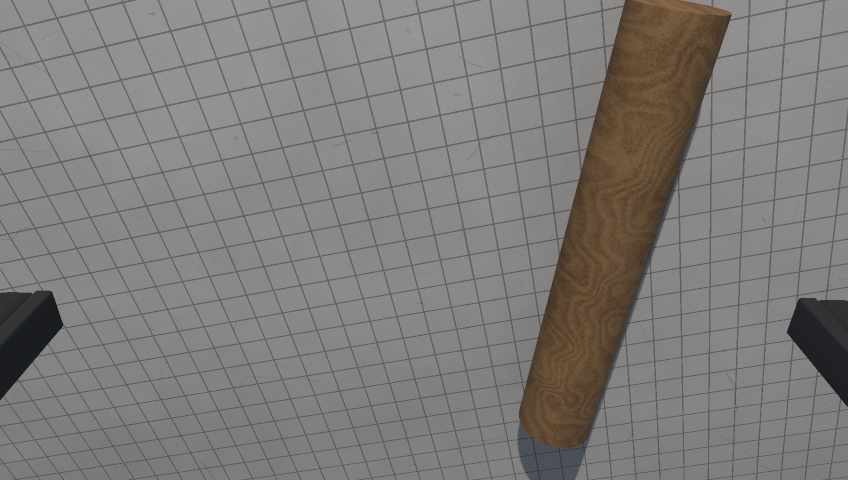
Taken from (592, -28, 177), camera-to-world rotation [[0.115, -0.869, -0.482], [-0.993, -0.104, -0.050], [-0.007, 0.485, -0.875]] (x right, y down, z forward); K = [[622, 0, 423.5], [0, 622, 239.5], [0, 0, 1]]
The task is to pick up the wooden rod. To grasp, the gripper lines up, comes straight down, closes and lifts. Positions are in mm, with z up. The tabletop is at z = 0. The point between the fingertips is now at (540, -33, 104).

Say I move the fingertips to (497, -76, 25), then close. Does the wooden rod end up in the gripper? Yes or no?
No
